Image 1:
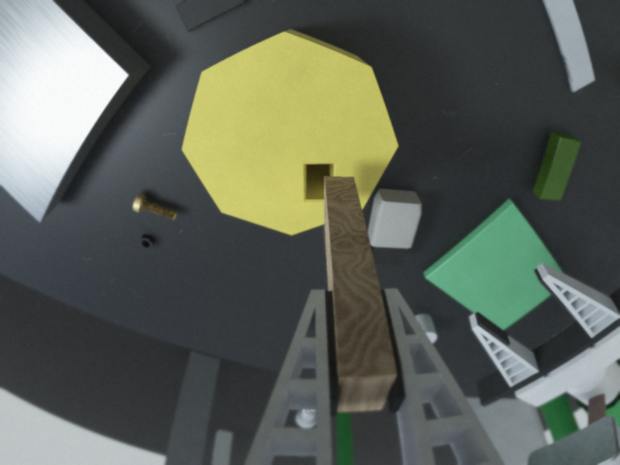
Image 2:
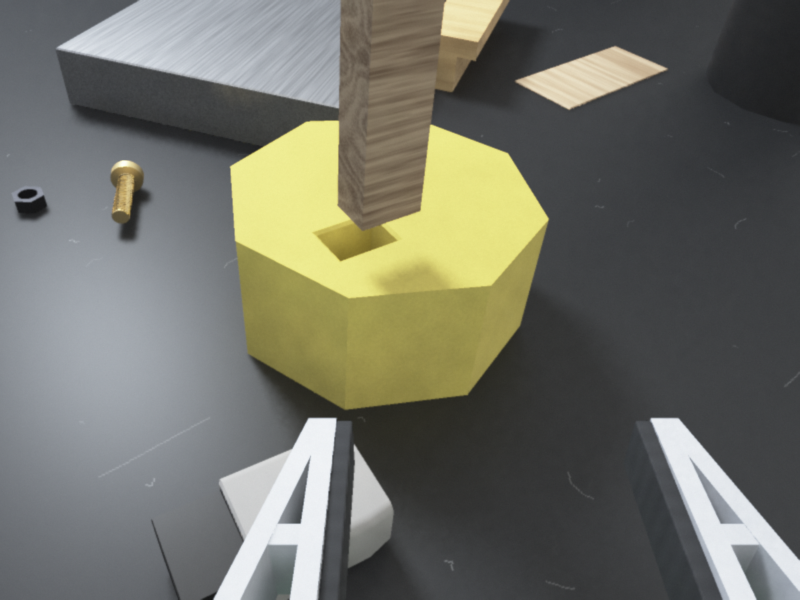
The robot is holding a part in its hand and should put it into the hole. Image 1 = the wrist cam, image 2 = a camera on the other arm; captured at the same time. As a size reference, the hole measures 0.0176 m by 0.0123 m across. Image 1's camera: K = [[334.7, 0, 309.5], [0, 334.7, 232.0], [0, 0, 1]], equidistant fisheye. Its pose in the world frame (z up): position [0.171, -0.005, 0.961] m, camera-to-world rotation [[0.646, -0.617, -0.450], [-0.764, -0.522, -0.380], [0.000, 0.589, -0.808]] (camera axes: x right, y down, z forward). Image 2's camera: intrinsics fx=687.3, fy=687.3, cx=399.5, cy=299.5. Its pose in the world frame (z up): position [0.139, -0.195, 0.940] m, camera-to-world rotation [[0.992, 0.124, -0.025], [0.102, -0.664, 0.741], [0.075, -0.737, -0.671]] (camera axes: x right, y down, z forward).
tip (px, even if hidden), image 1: [338, 194]
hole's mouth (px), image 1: [319, 183]
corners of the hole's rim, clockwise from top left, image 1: [305, 164], [334, 164], [333, 200], [305, 200]
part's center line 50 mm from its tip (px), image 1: [350, 282]
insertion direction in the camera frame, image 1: [0.00, -0.59, 0.81]
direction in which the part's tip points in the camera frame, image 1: [0.00, -0.59, 0.81]
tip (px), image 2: [378, 210]
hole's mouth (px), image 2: [357, 235]
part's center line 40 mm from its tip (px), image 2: [389, 49]
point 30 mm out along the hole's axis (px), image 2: [361, 131]
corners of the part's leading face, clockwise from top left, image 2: [340, 208], [393, 192], [416, 212], [363, 230]
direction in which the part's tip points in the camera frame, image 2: [-0.08, 0.74, 0.67]
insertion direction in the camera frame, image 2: [-0.08, 0.74, 0.67]
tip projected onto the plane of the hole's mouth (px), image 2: [376, 249]
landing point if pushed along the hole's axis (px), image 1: [336, 180]
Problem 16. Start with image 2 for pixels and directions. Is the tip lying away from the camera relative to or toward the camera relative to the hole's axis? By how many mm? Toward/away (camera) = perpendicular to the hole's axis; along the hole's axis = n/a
toward, 5.3 mm
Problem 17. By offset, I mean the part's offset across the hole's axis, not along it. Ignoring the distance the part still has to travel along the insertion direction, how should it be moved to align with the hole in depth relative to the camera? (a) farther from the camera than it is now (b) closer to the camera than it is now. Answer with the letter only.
a
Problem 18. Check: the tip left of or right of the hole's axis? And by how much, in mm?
right, 5.1 mm
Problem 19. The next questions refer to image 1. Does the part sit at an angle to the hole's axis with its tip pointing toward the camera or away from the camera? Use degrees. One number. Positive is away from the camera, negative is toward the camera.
0
